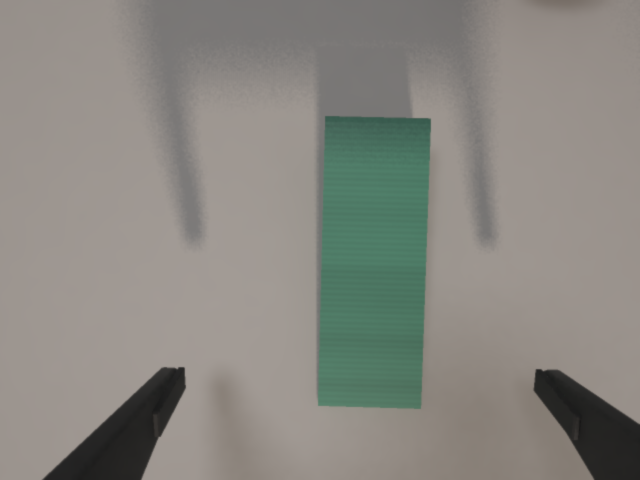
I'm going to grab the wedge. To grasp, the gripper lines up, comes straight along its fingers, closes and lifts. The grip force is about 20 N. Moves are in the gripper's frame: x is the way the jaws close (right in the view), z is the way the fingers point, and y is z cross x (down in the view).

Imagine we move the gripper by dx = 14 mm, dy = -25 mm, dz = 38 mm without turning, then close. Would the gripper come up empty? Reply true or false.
false
